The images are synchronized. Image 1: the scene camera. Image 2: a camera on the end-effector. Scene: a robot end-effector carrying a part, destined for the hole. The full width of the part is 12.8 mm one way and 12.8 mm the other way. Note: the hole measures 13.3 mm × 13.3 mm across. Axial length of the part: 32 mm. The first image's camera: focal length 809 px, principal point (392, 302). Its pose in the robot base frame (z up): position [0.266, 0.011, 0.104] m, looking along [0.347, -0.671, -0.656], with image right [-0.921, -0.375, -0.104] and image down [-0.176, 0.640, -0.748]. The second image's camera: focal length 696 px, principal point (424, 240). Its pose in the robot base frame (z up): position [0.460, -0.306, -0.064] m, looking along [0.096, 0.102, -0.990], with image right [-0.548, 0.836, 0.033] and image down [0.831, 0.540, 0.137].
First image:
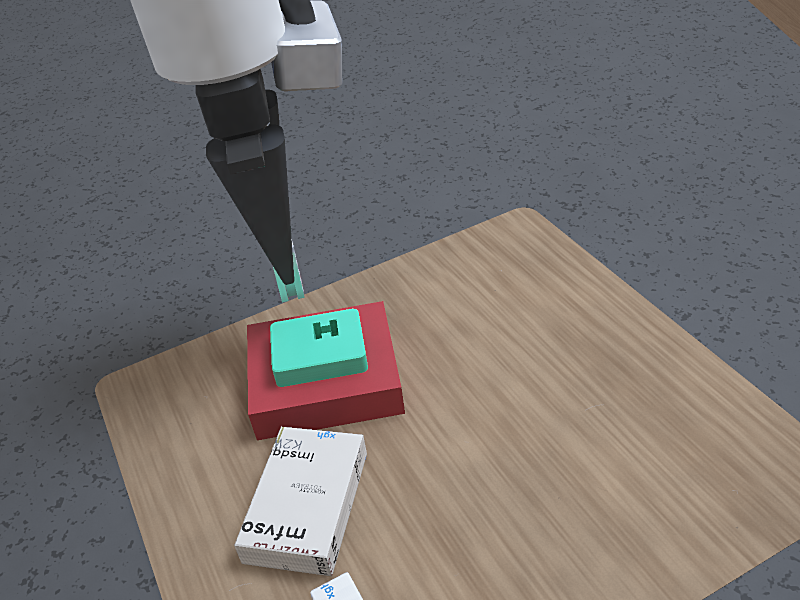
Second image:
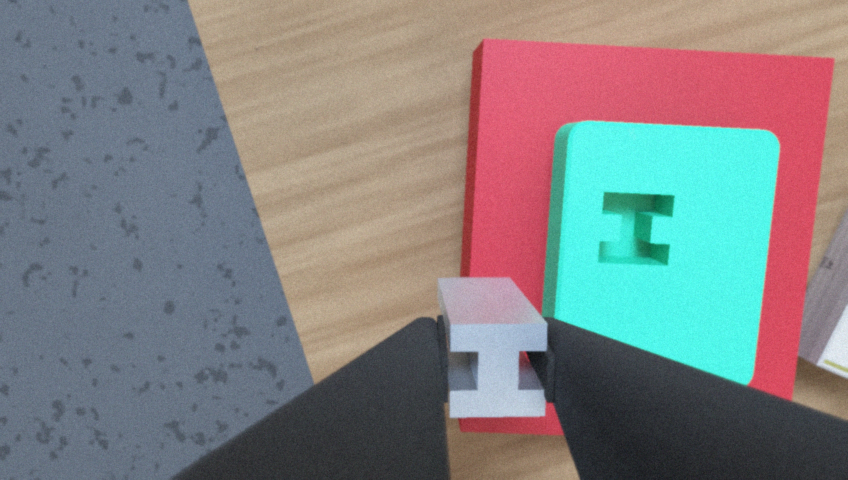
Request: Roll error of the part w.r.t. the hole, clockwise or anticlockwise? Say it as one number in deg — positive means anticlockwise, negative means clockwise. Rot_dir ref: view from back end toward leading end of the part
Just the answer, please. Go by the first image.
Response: 3

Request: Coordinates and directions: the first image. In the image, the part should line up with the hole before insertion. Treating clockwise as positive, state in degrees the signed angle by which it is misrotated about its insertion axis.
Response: -3°

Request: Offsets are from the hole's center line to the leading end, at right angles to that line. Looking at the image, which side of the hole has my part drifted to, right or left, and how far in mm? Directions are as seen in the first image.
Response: Left, 13.3 mm

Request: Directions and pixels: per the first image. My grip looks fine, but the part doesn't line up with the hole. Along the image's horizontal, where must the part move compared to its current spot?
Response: To the right of it.

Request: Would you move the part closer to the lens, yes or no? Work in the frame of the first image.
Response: Yes

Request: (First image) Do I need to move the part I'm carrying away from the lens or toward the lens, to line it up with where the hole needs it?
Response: I need to move it toward the lens.
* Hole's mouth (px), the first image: (325, 329)
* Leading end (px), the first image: (292, 292)
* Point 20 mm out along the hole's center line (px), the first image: (319, 301)
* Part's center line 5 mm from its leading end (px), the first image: (290, 286)
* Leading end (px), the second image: (473, 312)
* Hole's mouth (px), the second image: (636, 229)
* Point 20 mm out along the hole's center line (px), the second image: (679, 244)
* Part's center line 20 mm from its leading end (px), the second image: (487, 344)
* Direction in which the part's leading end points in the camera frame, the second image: [-0.03, -0.14, 0.99]
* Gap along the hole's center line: 4.9 mm
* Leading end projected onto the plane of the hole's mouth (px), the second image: (470, 306)
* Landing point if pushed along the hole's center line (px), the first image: (293, 299)

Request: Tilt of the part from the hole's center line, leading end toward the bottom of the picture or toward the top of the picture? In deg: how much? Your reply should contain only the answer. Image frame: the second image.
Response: 0°
